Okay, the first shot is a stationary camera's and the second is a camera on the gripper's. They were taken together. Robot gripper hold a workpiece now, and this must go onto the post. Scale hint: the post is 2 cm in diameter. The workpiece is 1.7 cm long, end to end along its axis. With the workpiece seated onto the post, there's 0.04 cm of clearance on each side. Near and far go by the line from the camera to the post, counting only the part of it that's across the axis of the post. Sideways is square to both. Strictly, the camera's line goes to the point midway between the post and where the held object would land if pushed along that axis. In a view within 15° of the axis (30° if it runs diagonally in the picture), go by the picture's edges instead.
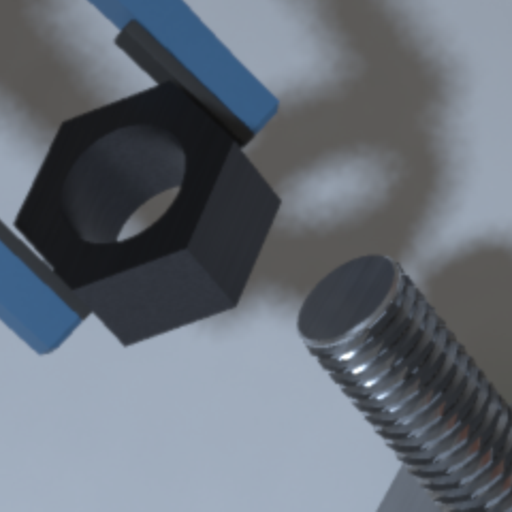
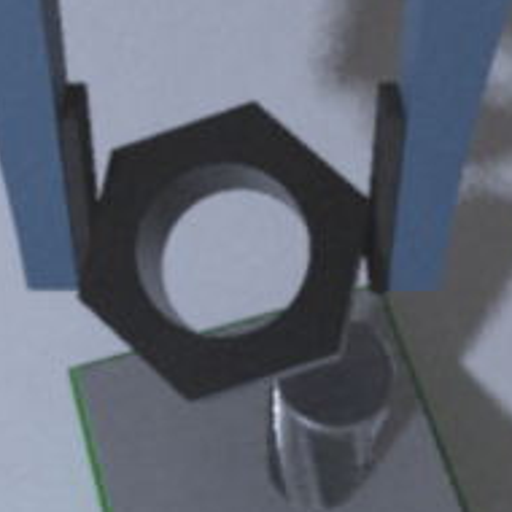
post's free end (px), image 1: (345, 297)
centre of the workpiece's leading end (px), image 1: (173, 242)
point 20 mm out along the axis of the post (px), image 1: (275, 209)
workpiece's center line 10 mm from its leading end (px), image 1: (143, 208)
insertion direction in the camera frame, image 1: [0.55, 0.72, 0.42]
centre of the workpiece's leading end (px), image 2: (238, 266)
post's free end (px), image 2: (334, 370)
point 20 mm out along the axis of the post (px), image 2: (343, 320)
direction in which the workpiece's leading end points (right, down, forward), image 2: [0.11, 0.12, 0.99]
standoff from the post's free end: 26.5 mm
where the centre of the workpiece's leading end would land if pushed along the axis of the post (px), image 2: (241, 339)
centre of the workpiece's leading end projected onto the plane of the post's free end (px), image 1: (269, 358)
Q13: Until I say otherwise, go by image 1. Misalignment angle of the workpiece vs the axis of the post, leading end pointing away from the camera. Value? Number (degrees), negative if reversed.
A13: 20
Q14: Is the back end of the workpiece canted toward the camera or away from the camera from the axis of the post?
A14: toward
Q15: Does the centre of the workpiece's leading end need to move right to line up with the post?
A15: yes
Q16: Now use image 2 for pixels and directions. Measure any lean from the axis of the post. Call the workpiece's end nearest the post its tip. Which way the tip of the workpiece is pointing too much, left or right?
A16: It points too much to the right.
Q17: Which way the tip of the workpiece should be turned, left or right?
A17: It should be turned to the left.
